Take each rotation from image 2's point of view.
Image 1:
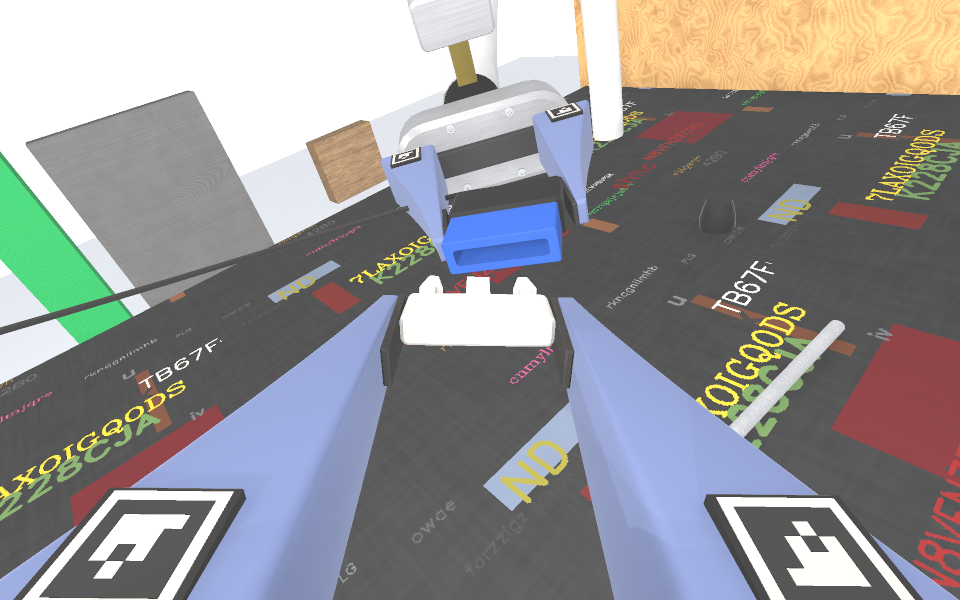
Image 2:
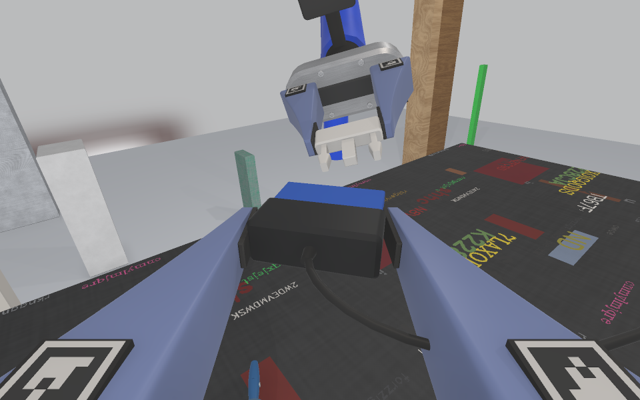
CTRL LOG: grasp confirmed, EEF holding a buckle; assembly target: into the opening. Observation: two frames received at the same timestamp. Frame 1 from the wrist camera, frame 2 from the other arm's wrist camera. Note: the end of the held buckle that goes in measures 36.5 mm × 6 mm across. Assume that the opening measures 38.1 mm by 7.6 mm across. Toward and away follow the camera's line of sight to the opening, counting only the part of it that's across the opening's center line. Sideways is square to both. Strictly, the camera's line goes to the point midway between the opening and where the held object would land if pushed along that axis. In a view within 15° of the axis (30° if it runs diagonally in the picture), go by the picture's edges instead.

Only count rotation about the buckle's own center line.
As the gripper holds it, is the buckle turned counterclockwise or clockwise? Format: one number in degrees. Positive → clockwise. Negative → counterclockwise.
0
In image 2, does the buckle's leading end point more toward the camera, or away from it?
Toward
